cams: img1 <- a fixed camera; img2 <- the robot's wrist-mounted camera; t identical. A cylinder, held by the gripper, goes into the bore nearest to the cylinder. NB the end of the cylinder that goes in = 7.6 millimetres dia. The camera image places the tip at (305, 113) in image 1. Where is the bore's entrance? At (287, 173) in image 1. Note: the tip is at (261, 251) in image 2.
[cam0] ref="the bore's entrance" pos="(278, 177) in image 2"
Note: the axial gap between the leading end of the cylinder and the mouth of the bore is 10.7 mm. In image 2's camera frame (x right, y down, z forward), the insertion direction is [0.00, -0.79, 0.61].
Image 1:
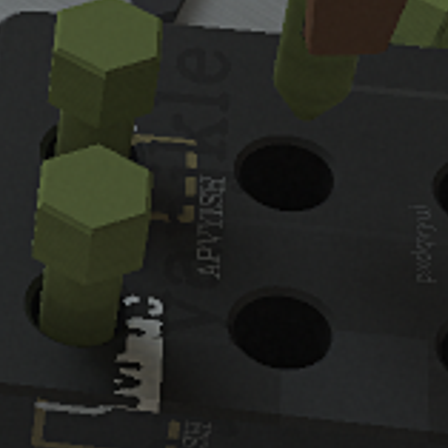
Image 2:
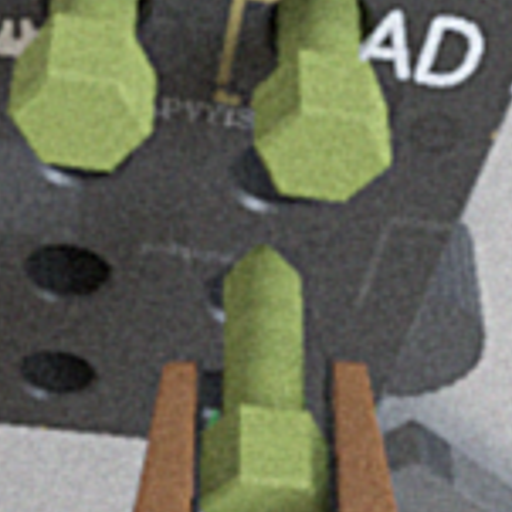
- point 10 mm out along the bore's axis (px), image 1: (302, 105)
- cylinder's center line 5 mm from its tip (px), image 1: (312, 77)
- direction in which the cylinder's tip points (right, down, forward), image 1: [0.06, 0.66, 0.74]
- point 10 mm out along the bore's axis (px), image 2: (278, 247)
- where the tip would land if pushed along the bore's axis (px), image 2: (262, 177)
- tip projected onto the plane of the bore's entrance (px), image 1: (289, 185)
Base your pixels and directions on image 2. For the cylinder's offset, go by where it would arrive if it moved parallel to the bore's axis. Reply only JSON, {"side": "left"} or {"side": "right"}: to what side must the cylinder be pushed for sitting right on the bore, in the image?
{"side": "right"}
